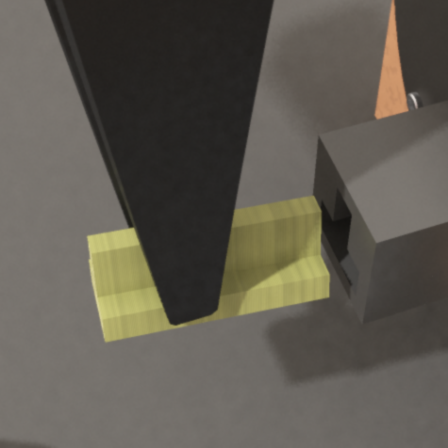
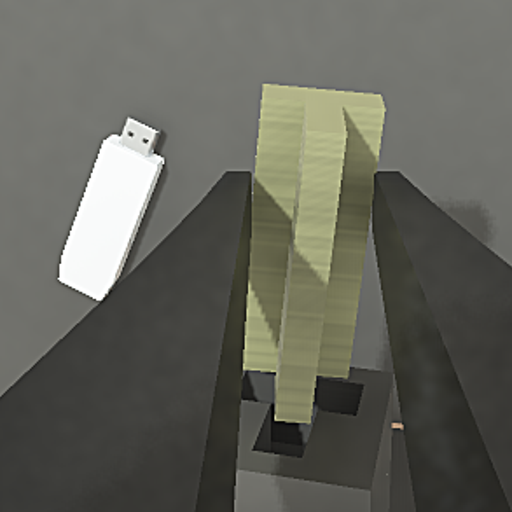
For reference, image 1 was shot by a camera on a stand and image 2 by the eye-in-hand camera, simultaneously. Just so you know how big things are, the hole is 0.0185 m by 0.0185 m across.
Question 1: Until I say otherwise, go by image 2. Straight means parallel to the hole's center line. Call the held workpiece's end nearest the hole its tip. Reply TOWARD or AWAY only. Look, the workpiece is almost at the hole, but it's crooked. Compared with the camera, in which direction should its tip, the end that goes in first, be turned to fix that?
TOWARD

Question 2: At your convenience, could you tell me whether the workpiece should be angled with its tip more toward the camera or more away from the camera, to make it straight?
Toward

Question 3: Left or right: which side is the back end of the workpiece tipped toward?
Right

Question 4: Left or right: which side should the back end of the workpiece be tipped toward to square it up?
Left

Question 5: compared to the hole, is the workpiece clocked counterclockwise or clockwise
counterclockwise

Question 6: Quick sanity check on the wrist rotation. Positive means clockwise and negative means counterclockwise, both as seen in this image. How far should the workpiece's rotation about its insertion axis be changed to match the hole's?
13°
